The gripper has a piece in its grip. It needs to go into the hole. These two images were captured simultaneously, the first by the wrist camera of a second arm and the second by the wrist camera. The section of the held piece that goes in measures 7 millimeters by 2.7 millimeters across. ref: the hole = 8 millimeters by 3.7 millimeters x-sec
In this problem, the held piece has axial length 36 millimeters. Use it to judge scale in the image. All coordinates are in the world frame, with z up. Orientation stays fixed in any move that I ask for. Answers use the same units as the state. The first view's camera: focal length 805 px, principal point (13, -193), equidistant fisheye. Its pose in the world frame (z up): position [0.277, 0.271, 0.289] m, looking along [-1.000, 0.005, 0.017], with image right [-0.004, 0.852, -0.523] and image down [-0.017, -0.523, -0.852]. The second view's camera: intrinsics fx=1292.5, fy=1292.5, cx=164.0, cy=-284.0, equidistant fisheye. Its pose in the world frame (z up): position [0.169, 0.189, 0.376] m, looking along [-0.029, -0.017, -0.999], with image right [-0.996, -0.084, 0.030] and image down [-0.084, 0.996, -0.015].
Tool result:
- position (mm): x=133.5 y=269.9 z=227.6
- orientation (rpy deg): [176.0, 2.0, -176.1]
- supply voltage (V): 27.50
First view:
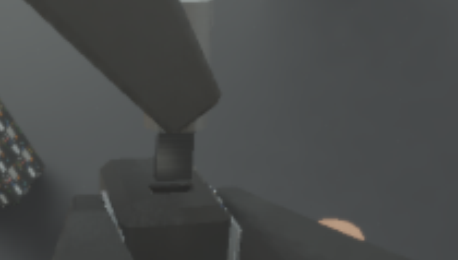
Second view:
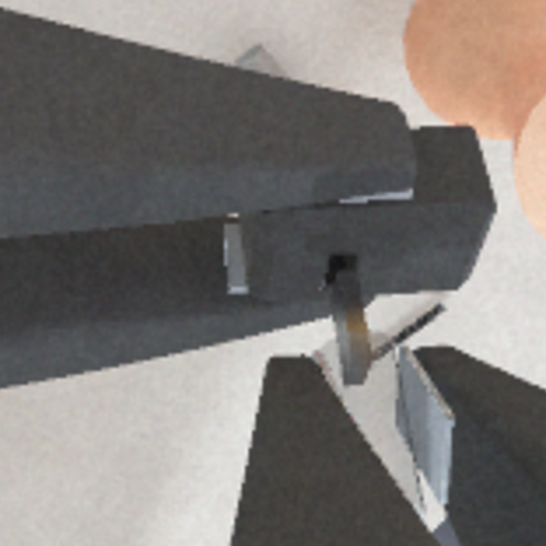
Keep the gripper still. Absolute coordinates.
x=133.5 y=269.9 z=227.6
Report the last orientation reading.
[176.0, 2.0, -176.1]
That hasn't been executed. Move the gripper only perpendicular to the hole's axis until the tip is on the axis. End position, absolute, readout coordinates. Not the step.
x=133.5 y=270.0 z=227.5
